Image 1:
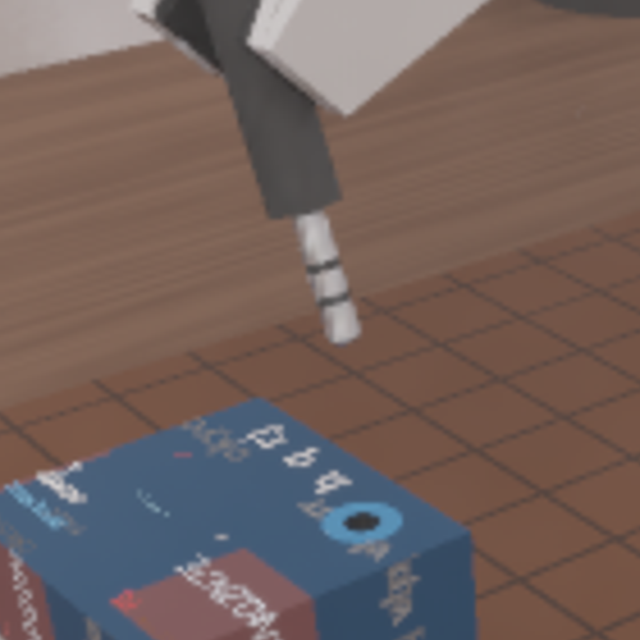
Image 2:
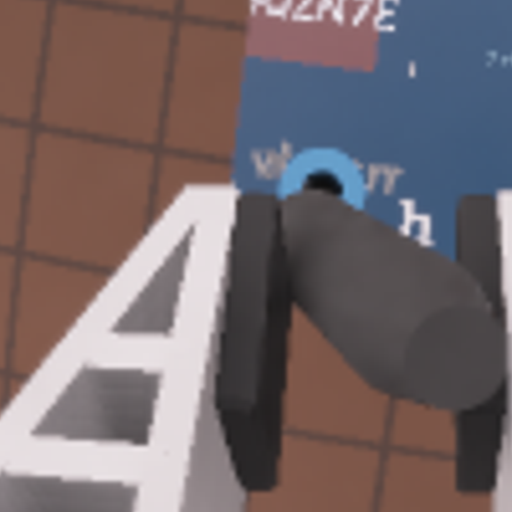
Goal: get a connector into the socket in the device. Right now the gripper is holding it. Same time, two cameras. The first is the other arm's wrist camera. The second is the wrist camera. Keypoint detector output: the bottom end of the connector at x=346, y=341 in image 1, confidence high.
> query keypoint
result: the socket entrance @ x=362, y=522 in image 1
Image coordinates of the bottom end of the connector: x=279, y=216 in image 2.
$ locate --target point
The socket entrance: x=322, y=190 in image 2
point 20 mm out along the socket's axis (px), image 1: x=345, y=356
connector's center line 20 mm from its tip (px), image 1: x=287, y=147
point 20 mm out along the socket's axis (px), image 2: x=297, y=220
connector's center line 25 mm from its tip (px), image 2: x=341, y=266
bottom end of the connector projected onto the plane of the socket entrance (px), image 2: x=310, y=184
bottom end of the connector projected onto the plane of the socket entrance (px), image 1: x=364, y=528
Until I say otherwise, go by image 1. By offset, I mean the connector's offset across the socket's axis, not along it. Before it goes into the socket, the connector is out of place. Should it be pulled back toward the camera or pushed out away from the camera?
Pushed out
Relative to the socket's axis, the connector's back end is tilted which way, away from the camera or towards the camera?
away
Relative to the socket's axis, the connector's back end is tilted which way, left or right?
left
